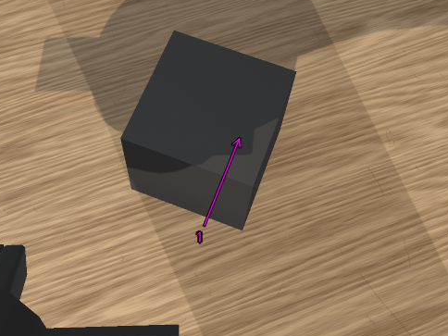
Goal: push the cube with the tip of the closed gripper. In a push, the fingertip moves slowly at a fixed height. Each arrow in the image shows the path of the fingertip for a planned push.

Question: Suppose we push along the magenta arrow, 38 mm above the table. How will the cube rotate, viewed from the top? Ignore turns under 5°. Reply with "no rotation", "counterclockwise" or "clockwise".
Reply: counterclockwise
